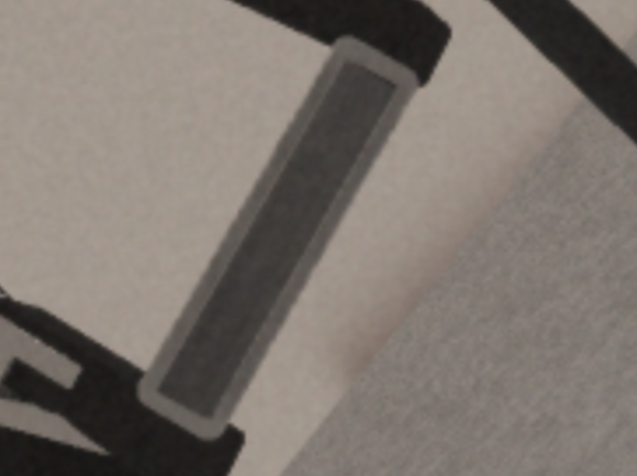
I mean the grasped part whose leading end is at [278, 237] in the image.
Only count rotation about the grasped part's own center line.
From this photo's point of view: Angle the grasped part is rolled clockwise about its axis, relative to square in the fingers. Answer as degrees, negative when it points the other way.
2.6
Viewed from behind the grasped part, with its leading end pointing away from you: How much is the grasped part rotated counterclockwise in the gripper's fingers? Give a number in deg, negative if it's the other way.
2.6
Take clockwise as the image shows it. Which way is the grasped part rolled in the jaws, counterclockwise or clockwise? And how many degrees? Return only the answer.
2.6° clockwise
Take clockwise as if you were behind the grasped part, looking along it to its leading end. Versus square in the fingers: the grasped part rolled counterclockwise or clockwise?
Counterclockwise
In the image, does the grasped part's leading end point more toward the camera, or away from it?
Toward
